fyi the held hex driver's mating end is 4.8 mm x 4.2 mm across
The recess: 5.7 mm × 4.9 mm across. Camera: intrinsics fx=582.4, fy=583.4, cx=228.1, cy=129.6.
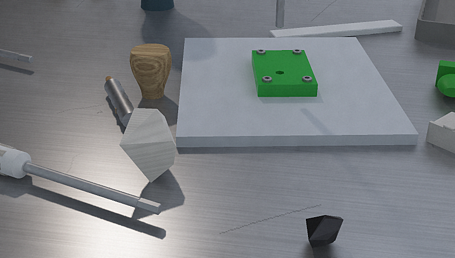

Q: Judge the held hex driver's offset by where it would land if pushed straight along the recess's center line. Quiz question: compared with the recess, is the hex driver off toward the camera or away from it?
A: Away from it

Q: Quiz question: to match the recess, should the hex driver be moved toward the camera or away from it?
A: Toward it

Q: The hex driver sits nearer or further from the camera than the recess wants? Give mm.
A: Further, 3.2 mm.

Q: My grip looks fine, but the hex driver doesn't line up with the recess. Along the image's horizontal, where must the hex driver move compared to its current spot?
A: To the right of it.
